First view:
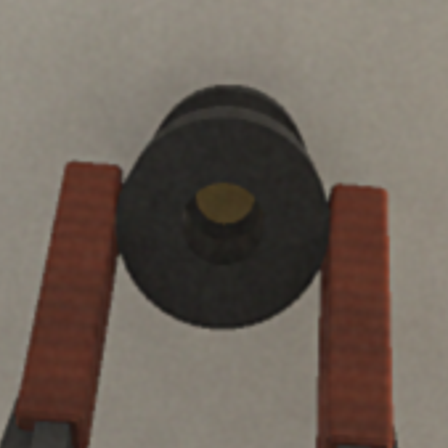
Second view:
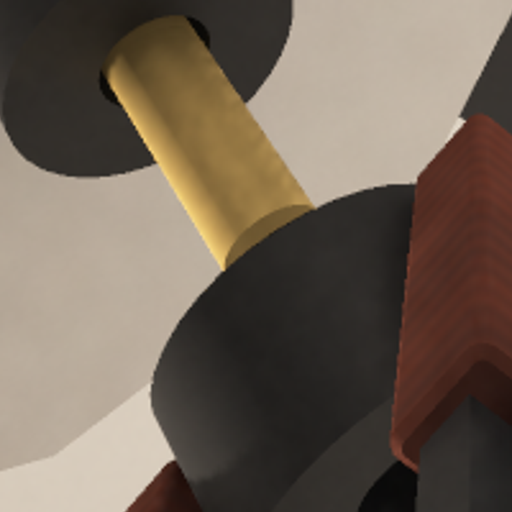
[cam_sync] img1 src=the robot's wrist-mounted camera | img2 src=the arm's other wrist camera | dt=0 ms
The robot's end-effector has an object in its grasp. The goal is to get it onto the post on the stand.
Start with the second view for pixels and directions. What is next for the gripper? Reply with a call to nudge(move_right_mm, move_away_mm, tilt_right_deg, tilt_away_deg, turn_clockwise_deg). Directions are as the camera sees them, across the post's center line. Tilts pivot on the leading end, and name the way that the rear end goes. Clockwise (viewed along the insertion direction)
nudge(0.0, 0.1, 0, 0, 0)
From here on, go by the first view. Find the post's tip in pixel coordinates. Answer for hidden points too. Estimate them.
x=225, y=194
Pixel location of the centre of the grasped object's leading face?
x=224, y=203
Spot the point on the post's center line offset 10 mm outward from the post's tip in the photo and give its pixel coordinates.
x=224, y=208
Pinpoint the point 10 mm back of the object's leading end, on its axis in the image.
x=223, y=219
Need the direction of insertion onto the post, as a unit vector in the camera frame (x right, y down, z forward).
[-0.02, -0.04, 1.00]
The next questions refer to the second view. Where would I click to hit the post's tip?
x=273, y=245
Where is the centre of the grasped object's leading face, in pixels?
x=317, y=314
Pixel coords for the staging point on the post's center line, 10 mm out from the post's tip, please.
x=347, y=359
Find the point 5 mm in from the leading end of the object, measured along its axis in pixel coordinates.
x=355, y=375
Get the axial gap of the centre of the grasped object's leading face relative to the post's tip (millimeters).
6.3
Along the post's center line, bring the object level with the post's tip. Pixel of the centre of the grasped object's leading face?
x=272, y=245
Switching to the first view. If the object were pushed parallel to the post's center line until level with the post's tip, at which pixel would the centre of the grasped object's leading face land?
x=225, y=194
